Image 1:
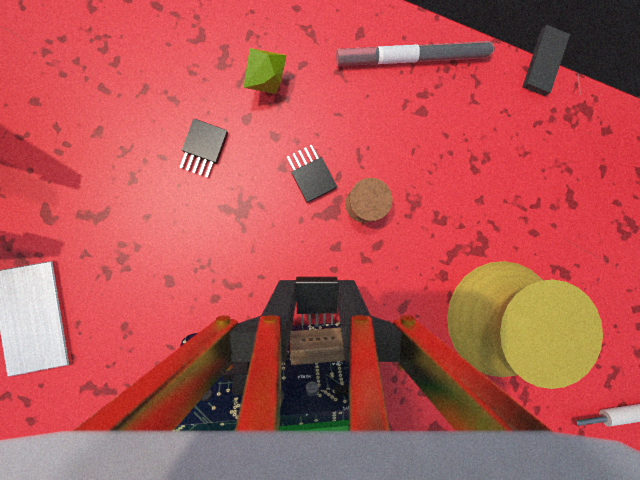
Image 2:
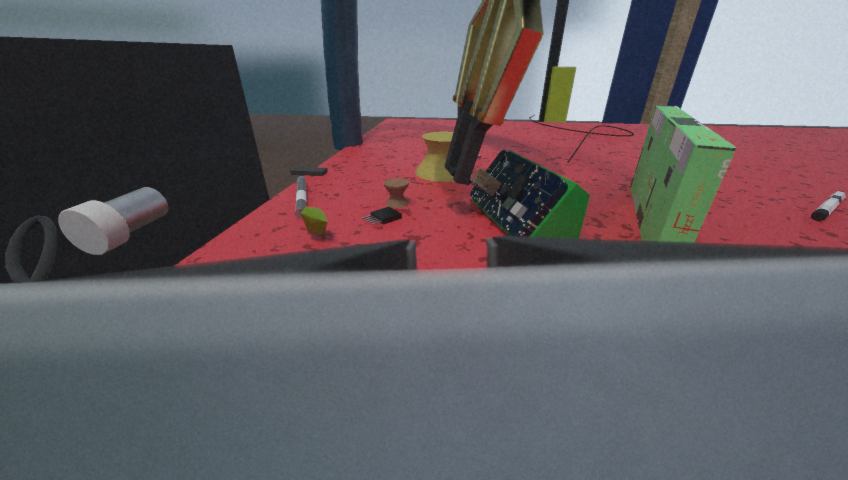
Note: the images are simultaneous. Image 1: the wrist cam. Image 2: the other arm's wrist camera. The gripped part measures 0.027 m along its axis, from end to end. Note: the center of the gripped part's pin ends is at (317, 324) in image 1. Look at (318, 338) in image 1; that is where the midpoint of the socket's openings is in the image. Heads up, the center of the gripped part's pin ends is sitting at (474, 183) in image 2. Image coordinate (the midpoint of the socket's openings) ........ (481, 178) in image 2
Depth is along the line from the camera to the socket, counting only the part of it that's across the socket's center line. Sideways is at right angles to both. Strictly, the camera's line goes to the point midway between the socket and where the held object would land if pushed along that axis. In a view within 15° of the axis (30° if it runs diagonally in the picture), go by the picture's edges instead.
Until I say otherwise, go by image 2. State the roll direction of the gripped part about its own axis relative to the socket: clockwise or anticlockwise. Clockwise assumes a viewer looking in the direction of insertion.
clockwise
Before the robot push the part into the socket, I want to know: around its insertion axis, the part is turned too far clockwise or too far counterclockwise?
Too far clockwise
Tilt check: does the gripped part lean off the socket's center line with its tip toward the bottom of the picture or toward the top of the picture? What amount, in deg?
3 degrees up
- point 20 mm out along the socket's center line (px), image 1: (317, 307)
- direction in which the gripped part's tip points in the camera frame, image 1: [0.01, 0.85, 0.52]
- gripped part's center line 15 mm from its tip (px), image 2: (460, 175)
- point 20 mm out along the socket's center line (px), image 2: (464, 166)
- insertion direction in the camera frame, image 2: [0.78, 0.41, 0.47]
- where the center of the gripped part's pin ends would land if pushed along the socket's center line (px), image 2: (476, 185)
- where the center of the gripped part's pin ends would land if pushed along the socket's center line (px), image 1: (317, 328)
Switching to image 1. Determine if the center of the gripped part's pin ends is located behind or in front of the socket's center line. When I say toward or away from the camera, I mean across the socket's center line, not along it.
behind
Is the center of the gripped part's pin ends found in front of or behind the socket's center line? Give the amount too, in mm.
6.5 mm behind
